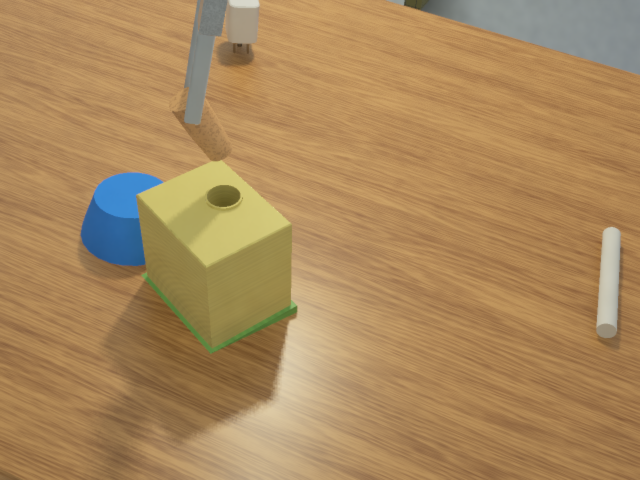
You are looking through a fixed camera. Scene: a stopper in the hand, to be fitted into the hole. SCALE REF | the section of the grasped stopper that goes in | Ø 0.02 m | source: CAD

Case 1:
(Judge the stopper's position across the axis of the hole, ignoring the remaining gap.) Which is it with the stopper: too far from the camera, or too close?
Too far from the camera, 17.4 mm.
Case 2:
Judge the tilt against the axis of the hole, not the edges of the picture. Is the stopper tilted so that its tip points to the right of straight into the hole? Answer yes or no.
yes
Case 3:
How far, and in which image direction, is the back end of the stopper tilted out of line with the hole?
25° to the left
